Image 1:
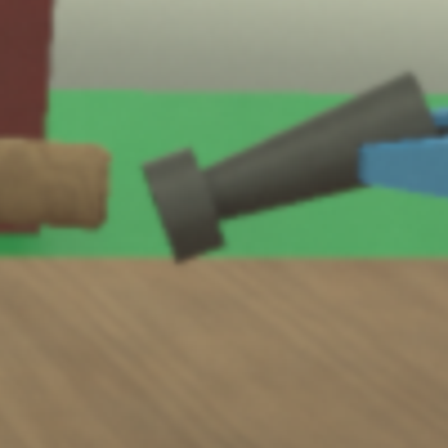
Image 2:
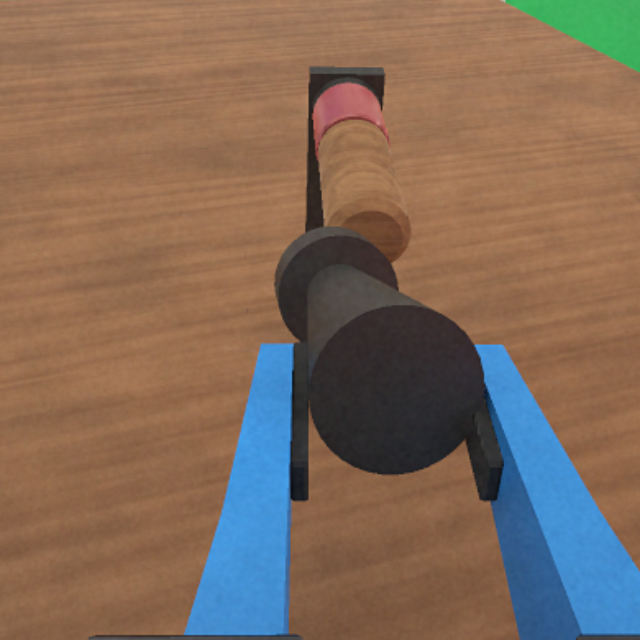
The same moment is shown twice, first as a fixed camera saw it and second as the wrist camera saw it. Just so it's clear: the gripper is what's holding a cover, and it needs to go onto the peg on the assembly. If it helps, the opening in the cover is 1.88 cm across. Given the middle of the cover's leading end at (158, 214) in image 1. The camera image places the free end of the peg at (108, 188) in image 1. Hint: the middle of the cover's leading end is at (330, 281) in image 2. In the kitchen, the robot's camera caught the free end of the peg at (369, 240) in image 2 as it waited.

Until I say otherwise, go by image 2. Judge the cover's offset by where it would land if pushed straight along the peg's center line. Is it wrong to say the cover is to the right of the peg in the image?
Yes
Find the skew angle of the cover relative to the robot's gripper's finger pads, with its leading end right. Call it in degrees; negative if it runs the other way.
-6
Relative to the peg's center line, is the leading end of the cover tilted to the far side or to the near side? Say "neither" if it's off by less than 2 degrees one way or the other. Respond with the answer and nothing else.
Far side
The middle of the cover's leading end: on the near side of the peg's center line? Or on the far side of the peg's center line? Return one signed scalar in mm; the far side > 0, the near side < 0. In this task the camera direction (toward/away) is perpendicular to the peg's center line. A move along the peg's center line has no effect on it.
2
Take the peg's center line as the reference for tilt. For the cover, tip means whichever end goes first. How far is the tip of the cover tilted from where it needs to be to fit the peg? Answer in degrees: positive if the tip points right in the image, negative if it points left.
-8°
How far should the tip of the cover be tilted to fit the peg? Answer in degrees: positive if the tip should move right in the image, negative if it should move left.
+8°
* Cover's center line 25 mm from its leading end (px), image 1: (270, 174)
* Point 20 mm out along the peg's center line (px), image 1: (201, 194)
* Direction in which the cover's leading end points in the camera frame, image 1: [-0.94, 0.33, 0.08]
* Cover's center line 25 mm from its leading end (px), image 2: (351, 315)
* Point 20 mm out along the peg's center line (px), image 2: (379, 296)
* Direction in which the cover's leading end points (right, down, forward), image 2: [-0.11, -0.18, 0.98]
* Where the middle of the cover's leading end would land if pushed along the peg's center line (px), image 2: (328, 252)
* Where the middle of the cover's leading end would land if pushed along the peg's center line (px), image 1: (107, 210)
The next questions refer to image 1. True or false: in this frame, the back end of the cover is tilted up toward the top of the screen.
True
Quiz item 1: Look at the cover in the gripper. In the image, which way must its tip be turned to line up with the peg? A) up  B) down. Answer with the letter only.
A
